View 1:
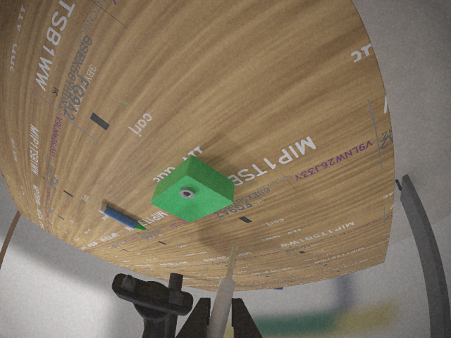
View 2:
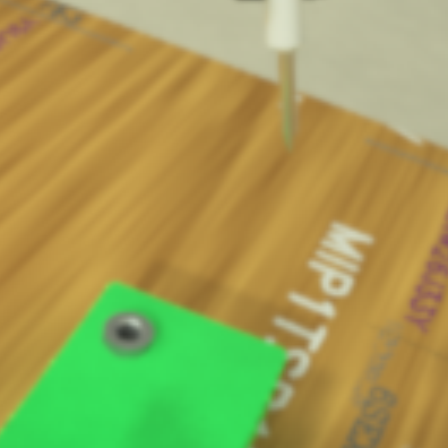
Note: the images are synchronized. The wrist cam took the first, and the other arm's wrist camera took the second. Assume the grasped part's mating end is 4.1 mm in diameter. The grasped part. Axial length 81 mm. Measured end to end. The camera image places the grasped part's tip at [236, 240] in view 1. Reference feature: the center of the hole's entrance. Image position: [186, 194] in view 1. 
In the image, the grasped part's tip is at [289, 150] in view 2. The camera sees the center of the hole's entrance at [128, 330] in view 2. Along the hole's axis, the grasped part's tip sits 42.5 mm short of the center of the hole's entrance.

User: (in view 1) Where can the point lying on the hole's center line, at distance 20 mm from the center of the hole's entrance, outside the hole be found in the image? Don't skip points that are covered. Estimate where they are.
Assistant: [182, 215]

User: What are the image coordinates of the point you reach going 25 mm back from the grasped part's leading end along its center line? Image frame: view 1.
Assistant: [229, 274]

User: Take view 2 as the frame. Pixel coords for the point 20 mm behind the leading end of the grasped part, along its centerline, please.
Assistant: [287, 78]

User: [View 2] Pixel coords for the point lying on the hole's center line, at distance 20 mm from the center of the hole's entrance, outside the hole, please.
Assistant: [137, 276]

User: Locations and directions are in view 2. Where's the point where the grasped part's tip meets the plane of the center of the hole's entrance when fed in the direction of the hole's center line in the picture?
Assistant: [258, 269]

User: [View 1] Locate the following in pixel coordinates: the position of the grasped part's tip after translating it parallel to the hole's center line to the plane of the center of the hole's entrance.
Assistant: [238, 188]

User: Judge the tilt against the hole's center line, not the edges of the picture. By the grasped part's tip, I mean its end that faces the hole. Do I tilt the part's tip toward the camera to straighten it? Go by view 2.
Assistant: No.

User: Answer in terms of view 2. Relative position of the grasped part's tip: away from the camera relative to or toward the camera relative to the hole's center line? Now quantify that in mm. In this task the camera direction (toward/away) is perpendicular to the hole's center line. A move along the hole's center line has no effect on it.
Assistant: Away, 32.6 mm

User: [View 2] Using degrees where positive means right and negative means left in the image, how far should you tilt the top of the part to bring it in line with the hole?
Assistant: 14°

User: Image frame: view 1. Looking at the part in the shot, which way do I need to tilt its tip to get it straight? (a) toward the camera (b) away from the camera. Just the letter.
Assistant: a

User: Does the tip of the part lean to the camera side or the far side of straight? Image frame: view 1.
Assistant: It leans to the far side, by 11°.

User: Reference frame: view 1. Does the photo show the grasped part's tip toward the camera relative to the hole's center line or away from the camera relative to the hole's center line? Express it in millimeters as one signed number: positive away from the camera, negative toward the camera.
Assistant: -17.6

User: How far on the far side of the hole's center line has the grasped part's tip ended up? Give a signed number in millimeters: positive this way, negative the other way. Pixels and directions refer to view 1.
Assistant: -17.6
